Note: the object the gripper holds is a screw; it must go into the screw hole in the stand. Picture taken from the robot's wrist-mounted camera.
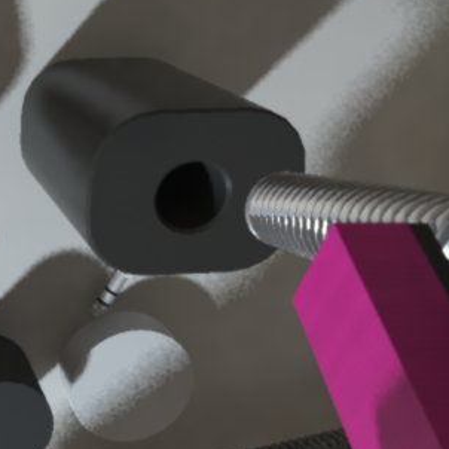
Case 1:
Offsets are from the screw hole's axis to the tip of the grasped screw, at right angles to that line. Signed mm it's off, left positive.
-1.8 mm
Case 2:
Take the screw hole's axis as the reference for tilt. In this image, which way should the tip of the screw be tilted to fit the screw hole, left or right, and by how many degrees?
Left, 7 degrees
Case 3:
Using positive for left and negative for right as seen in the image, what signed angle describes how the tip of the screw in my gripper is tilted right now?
-7°
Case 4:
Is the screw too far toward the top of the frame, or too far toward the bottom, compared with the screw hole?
Too far toward the top
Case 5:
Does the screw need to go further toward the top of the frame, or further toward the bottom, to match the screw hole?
Further toward the bottom
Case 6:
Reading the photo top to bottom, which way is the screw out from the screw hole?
Toward the top
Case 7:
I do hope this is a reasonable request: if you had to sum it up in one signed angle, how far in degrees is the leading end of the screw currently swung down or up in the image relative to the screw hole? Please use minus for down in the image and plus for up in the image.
-14°
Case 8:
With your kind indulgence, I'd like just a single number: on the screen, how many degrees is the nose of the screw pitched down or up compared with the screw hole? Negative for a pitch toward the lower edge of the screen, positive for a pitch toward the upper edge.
-14°
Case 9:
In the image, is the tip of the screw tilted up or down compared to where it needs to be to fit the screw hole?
down
